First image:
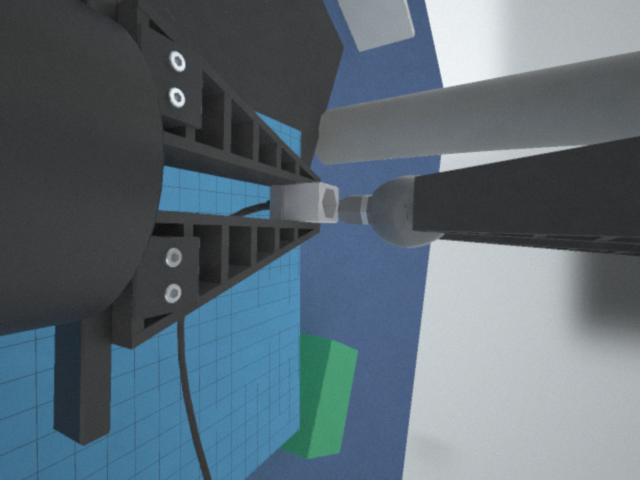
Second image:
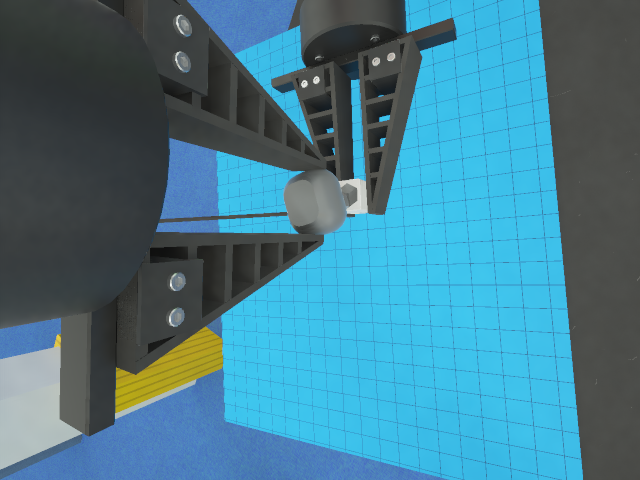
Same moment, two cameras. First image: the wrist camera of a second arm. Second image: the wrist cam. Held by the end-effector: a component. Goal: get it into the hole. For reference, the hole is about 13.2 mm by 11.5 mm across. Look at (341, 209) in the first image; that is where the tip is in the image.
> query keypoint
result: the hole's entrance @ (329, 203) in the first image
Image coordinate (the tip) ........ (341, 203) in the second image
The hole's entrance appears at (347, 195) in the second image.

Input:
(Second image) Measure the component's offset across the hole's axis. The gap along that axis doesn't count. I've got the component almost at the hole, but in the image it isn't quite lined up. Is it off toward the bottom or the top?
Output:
bottom
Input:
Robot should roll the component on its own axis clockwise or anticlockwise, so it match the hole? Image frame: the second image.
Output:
clockwise
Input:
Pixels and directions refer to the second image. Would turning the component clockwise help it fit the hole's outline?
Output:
Yes.
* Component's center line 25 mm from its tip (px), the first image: (404, 210)
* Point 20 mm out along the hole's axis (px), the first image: (378, 202)
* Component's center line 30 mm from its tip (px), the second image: (312, 203)
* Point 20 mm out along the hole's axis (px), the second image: (330, 191)
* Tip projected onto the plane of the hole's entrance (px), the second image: (344, 203)
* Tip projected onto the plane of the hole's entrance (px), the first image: (334, 209)
